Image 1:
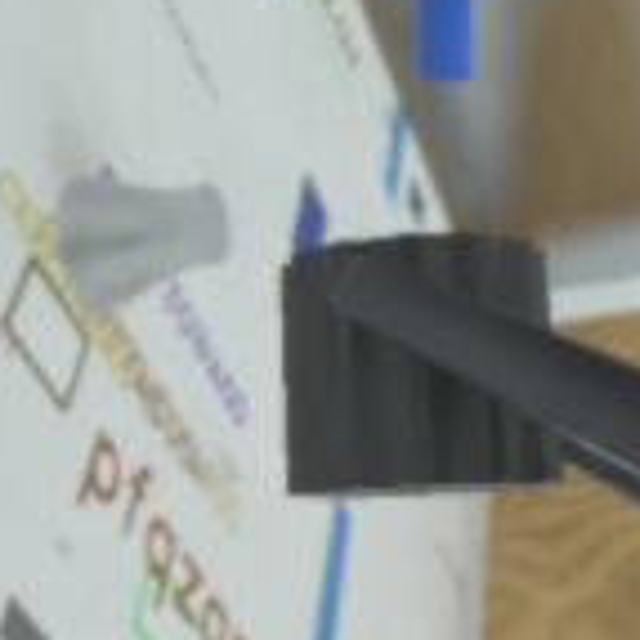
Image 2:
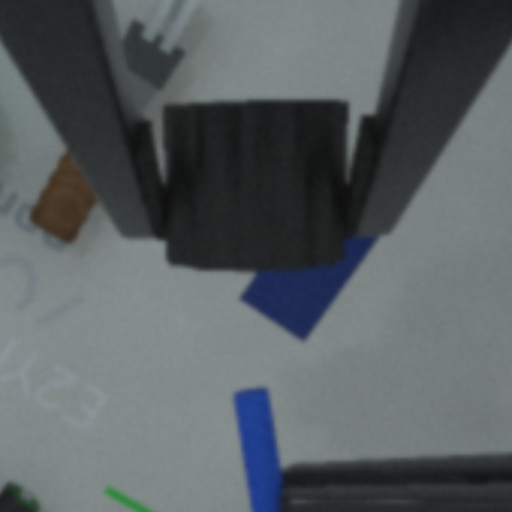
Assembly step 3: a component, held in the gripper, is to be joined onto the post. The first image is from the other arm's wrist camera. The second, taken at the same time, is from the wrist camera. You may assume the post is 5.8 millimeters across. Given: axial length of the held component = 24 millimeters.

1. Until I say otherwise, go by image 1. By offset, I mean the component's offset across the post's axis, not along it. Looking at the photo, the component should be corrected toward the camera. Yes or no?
No
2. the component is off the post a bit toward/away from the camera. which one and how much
toward, 3 mm
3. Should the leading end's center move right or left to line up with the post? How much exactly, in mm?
right, 4 mm
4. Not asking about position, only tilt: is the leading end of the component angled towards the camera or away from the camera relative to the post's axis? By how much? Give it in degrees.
away, 9 degrees
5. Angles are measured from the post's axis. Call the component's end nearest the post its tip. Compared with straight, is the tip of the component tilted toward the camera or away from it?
The tip is tilted 9° away from the camera.
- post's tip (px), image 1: (445, 77)
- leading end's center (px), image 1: (411, 260)
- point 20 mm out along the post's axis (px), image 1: (446, 260)
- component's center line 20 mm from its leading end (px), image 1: (423, 453)
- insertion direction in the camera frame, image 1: [0.00, -0.99, 0.11]
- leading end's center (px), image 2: (254, 260)
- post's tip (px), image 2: (250, 391)
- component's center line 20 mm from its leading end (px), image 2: (254, 128)
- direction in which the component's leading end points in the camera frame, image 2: [0.02, 0.97, 0.26]
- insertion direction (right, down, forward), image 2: [0.17, 0.97, 0.17]
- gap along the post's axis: 20 mm
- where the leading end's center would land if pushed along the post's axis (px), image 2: (273, 384)
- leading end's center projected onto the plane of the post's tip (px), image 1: (411, 72)
